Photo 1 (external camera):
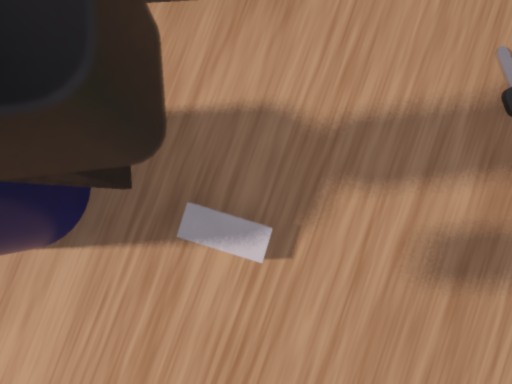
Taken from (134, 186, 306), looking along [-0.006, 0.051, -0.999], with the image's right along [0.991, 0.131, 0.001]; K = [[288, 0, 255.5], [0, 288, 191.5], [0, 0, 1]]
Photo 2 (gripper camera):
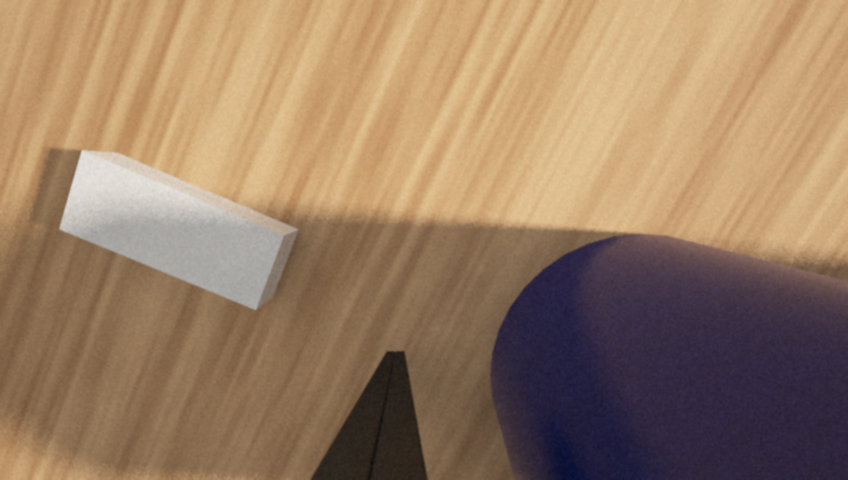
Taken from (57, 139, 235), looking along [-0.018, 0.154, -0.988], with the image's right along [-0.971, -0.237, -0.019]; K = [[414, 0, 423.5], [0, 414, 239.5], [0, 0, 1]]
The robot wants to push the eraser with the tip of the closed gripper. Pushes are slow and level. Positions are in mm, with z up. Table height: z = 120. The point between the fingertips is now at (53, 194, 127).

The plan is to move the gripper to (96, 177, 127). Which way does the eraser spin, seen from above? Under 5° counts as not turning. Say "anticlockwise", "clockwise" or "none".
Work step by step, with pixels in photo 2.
The push goes from (396, 372) to (258, 280).
In photo 2, it goes mostly left.
The center of mass is at (184, 229).
The push's line passes through the center of mass.
Pushing left, through the center of mass, slides it with almost no turn.
Answer: none

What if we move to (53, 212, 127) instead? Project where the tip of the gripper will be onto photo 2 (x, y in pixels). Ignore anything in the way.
(381, 431)
